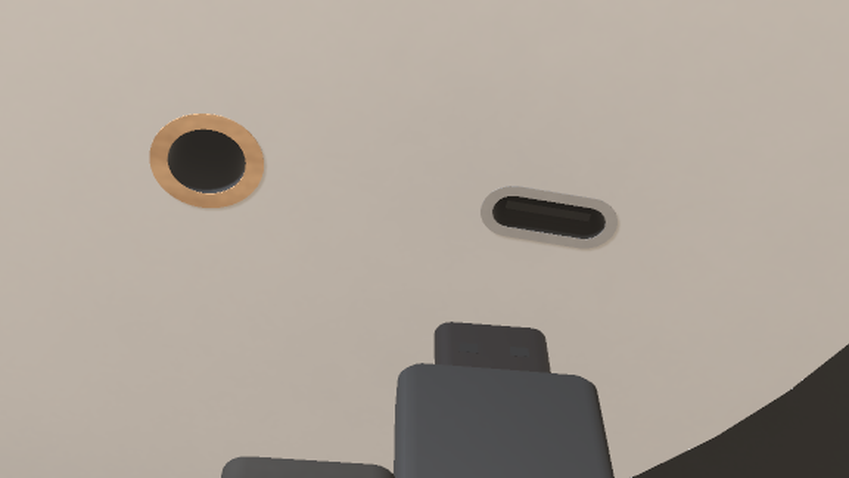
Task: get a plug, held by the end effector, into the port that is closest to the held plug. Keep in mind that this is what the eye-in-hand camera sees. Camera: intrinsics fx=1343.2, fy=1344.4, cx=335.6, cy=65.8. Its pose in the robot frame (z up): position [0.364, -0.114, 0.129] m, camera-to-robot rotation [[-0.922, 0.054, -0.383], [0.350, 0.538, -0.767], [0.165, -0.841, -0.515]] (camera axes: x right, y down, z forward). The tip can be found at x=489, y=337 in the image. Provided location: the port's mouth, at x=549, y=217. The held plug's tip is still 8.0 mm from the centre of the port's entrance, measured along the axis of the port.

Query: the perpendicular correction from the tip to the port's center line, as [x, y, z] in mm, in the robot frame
[-3.5, 1.5, 5.8]
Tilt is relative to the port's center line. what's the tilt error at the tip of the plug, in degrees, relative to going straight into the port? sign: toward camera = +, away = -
-7°
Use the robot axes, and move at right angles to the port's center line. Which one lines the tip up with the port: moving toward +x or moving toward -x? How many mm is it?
-x, 3.5 mm
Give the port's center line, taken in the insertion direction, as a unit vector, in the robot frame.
[-0.40, -0.92, 0.00]
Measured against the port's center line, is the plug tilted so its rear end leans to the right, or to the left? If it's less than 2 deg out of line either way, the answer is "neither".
neither
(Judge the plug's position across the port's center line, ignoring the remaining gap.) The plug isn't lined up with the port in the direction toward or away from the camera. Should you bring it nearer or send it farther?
Nearer
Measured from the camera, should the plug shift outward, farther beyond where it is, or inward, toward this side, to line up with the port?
Inward
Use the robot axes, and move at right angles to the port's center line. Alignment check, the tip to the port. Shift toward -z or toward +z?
+z
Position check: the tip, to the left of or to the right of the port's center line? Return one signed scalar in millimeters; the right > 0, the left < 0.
-5.4
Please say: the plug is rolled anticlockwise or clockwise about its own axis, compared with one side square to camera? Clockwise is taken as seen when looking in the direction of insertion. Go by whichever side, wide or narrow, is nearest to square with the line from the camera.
Clockwise
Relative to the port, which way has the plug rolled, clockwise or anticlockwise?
Anticlockwise
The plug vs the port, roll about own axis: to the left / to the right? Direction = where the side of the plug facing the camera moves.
Left
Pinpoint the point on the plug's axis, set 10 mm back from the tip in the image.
x=497, y=424
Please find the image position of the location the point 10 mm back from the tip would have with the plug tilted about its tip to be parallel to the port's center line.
x=497, y=438
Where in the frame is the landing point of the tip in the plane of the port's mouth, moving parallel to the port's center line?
x=484, y=267
